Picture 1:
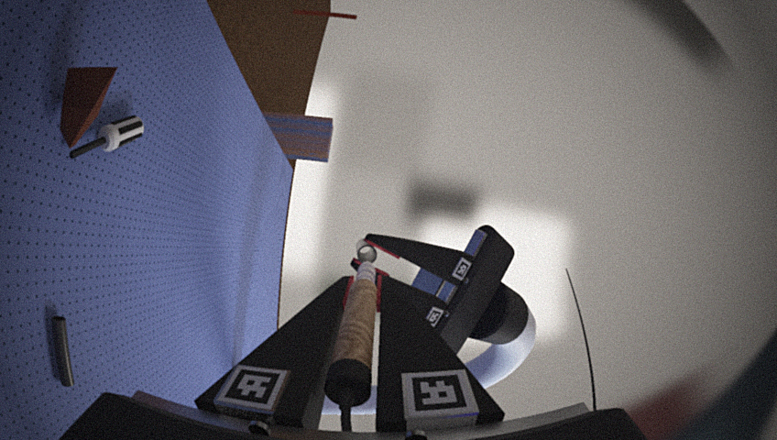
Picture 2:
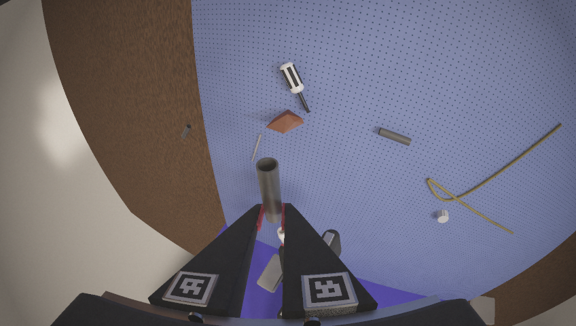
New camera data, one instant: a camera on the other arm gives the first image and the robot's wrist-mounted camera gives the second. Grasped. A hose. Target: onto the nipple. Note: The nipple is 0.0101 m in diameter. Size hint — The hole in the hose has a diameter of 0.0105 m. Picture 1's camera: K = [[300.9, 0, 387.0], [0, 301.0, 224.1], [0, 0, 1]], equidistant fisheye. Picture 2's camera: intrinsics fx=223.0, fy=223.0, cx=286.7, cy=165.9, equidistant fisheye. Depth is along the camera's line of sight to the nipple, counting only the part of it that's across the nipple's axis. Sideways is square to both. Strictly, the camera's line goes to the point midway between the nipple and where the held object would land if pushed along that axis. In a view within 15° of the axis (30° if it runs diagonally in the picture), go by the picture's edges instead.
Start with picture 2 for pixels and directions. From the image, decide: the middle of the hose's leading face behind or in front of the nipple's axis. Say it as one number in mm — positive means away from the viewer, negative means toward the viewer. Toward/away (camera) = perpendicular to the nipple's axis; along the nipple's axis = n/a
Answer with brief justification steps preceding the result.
Picture 2: leading end at [274, 216], nipple at [281, 230]
Picture 1: leading end at [367, 254], nipple at [367, 267]
Let g be the gap along the axis, d the offset away from picture 2's camera, and s the offset to the right in picture 2
s ≈ 0.5 mm
In picture 2 it looks 12.2 mm out along the axis: 0.54 g + 0.84 d = 12.2
In picture 1 it looks -1.4 mm across the axis (right is positive): -0.69 d - 0.73 s = -1.4
Solving: g = 20.3 mm, d = 1.5 mm
Answer: 1.5
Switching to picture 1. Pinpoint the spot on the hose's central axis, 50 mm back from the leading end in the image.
[363, 246]
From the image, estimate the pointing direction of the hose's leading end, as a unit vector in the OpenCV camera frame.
[0.12, 0.03, -0.99]
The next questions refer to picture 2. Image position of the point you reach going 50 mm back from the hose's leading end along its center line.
[267, 167]
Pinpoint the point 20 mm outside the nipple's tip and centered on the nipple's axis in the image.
[274, 218]
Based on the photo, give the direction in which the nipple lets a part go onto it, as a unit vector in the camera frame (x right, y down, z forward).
[0.25, 0.69, 0.68]
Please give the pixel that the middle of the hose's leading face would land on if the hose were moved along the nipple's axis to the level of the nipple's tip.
[281, 229]
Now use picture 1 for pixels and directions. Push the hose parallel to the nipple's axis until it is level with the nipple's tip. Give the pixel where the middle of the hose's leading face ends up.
[365, 266]
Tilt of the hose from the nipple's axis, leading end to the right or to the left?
right
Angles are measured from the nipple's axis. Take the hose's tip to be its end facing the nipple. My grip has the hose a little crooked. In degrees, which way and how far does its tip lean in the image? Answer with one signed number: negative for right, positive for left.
-5°
